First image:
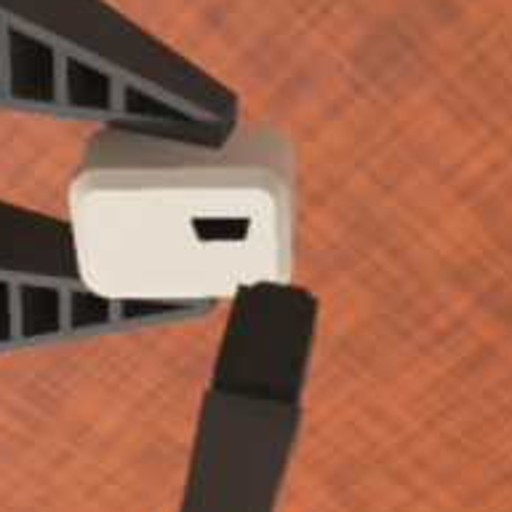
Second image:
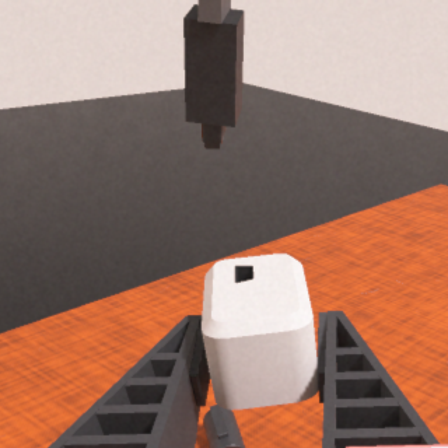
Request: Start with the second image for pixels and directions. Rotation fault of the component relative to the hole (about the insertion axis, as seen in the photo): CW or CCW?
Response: CW

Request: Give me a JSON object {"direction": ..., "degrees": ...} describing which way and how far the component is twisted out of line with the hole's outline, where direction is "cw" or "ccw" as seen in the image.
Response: {"direction": "cw", "degrees": 8}

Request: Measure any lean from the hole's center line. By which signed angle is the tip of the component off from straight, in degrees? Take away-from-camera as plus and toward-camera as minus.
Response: +8°

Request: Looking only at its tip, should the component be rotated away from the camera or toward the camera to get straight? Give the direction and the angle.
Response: Toward the camera, 8°

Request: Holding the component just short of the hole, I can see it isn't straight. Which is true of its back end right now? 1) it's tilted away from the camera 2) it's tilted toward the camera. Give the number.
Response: 2

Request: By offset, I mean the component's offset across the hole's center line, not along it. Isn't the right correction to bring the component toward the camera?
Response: Yes

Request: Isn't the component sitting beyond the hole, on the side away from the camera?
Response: Yes

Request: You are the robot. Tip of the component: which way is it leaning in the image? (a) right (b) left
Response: b

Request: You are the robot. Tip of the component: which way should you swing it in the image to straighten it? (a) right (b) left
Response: a

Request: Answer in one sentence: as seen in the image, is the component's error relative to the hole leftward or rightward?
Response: Its error is leftward.

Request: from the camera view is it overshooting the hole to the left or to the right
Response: to the left

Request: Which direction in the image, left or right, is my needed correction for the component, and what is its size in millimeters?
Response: Right, 1.8 mm
